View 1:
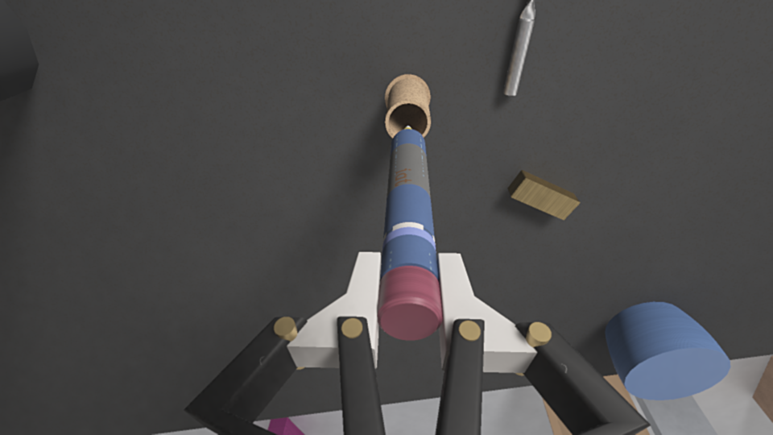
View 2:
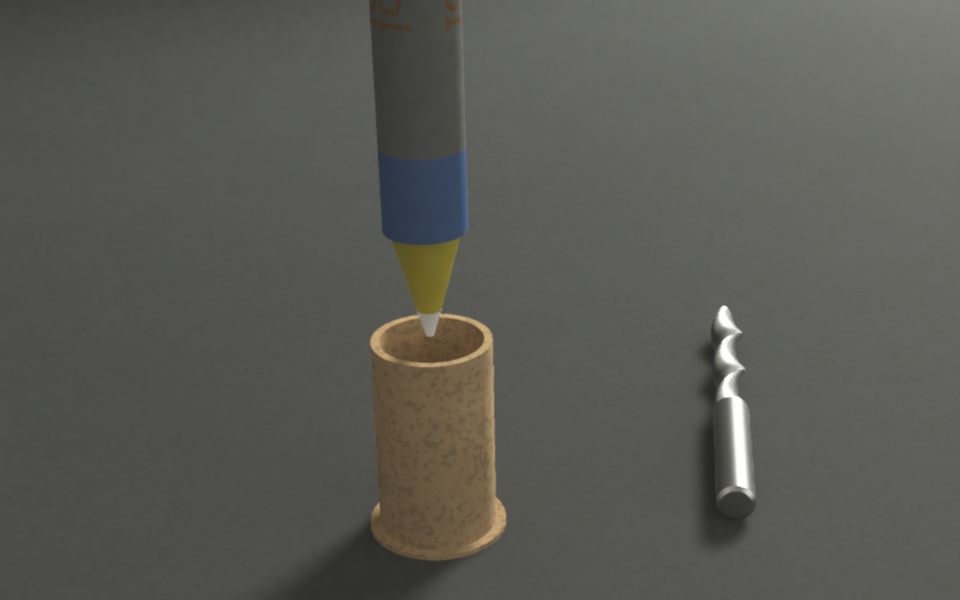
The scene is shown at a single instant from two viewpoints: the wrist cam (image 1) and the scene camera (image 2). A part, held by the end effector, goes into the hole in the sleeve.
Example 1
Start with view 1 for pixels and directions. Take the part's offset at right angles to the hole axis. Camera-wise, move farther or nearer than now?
Nearer
